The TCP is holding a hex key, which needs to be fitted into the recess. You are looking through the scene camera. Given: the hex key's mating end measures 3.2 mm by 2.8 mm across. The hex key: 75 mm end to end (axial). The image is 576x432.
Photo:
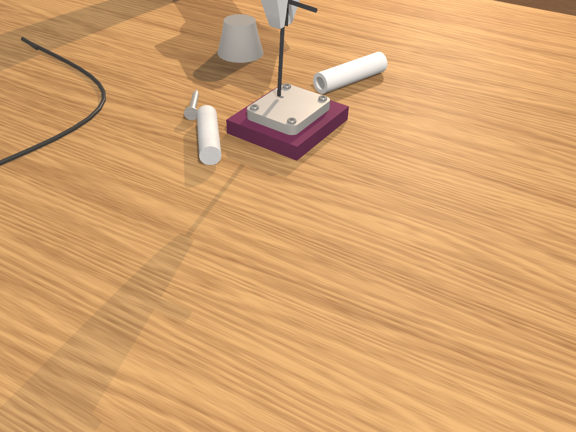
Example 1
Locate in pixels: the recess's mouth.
[281, 97]
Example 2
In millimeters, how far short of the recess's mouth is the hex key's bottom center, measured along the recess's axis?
1.9 mm
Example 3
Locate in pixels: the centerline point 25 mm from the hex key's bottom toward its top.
[280, 65]
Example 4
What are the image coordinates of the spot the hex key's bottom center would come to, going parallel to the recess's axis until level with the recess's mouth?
[278, 98]
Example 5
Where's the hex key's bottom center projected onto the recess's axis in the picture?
[281, 94]
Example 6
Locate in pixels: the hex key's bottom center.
[278, 95]
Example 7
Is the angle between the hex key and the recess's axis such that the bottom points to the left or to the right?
Left
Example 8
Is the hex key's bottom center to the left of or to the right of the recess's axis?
Left
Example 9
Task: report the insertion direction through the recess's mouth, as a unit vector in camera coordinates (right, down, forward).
[-0.02, 0.78, 0.63]
